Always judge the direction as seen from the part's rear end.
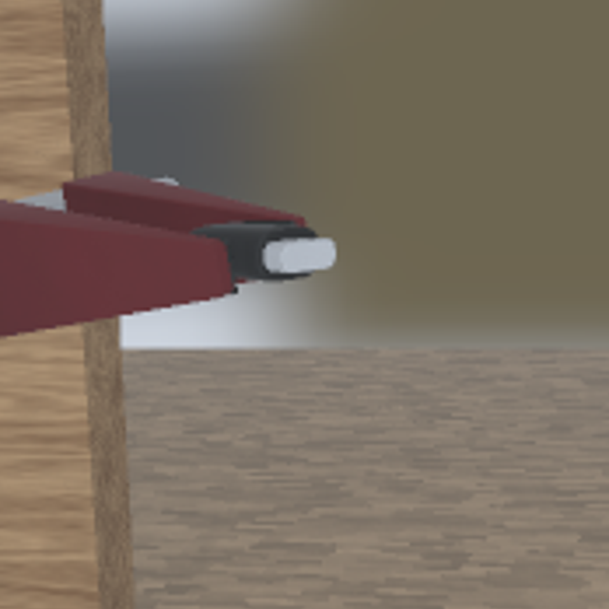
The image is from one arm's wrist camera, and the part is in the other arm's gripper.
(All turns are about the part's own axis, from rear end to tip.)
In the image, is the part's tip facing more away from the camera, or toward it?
Toward
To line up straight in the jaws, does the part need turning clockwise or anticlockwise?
Clockwise
